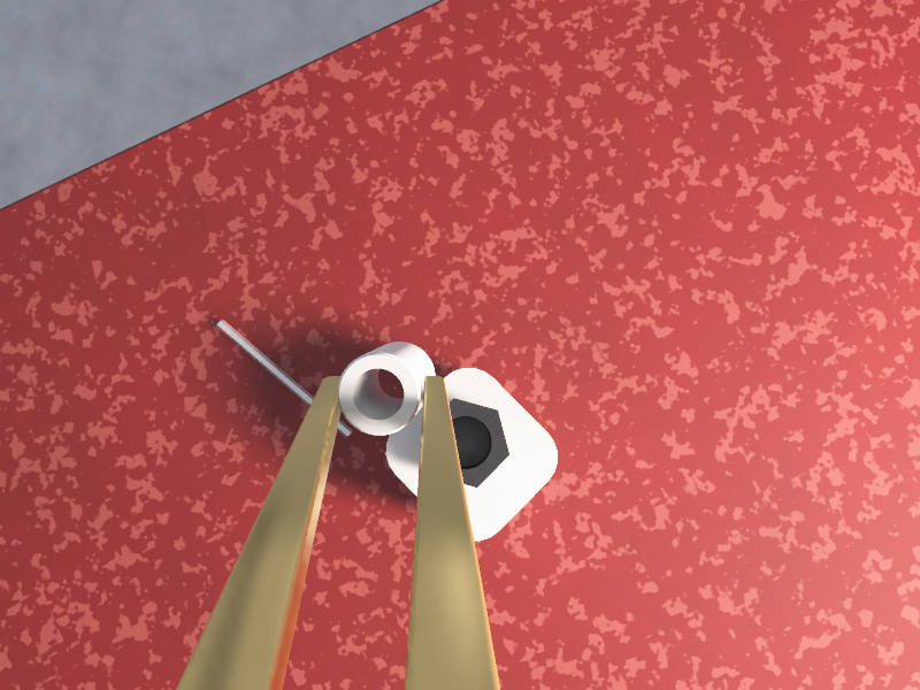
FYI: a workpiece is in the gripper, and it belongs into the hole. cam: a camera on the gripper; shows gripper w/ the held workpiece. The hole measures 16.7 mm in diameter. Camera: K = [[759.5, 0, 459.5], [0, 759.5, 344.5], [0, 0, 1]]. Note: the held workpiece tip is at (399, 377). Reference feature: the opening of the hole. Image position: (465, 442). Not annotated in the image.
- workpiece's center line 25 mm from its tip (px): (379, 393)
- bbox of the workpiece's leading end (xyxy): [365, 341, 434, 411]
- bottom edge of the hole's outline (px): (465, 469)
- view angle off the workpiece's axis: 11°
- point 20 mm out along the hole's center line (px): (465, 444)
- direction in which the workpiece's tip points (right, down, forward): [0.07, -0.08, 0.99]
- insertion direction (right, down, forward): [0.00, 0.10, 0.99]
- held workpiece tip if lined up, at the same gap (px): (467, 451)
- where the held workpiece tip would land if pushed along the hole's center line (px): (419, 392)
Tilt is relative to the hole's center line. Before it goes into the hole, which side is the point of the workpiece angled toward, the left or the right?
It's angled toward the right.
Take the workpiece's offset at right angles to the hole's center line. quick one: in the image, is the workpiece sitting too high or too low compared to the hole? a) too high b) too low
a
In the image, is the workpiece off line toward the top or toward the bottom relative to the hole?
Toward the top
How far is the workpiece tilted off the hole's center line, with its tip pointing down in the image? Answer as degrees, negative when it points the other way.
-10
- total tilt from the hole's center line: 11°
